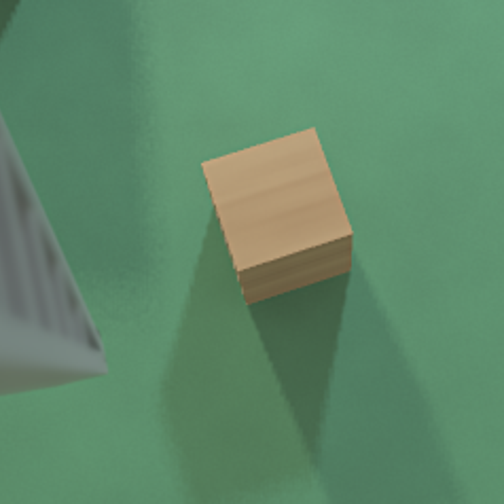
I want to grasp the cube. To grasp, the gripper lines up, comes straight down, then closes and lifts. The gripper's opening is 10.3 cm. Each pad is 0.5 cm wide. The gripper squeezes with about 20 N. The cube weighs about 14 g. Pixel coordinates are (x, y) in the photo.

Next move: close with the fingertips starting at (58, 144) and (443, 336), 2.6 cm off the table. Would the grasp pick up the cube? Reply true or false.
false
